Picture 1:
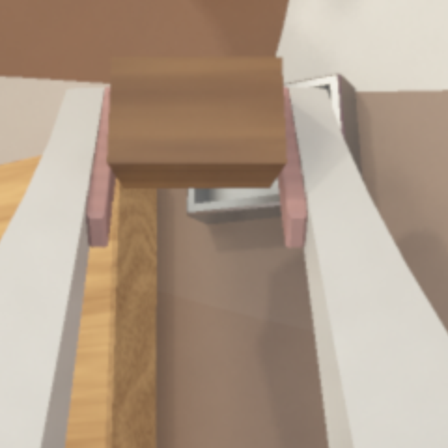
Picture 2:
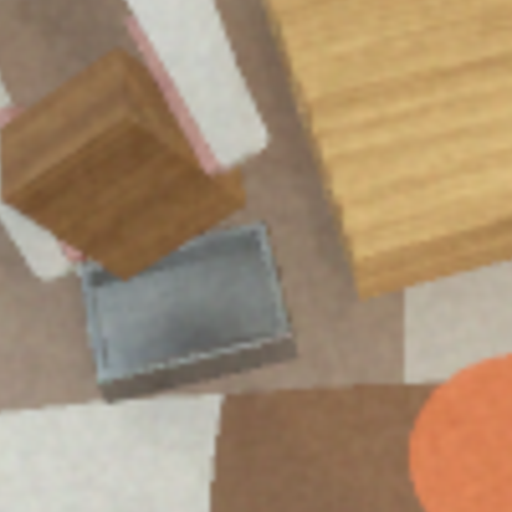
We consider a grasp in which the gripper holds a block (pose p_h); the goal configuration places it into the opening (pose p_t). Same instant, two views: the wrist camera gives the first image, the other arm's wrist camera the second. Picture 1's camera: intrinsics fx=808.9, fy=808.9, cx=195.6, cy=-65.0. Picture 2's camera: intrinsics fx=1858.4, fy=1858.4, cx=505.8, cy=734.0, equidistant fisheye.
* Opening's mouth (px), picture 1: [261, 144]
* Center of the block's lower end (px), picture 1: [196, 143]
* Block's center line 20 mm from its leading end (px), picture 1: [196, 115]
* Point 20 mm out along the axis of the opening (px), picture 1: [200, 103]
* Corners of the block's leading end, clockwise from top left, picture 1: [126, 100], [266, 100], [269, 188], [123, 188]
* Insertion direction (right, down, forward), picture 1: [0.50, 0.48, 0.72]
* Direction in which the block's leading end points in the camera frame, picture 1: [0.00, 0.41, 0.91]
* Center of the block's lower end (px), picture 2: [179, 208]
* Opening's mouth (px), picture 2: [182, 298]
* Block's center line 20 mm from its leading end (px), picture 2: [79, 137]
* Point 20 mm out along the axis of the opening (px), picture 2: [160, 223]
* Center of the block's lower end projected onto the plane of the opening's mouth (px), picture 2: [196, 268]
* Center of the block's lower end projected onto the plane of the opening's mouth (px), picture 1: [246, 172]
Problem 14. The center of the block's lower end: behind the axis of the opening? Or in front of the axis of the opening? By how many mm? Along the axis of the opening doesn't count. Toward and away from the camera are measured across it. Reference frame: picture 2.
Behind, 4 mm
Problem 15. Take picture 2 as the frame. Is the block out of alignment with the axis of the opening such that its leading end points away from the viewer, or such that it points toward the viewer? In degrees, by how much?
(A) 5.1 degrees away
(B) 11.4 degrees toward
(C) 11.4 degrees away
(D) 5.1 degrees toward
B
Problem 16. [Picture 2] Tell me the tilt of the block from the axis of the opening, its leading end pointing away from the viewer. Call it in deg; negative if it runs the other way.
-11.4
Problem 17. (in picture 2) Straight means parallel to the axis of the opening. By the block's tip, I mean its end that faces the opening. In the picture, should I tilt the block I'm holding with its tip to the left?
Yes
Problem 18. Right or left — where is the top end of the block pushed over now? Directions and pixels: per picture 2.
It is pushed over to the left.
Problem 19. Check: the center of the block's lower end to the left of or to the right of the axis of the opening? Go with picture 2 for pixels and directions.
Right
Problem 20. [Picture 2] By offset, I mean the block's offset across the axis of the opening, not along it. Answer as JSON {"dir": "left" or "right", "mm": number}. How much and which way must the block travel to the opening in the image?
{"dir": "left", "mm": 3}
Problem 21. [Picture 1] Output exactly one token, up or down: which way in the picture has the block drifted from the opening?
down
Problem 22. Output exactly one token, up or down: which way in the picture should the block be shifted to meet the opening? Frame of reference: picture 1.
up
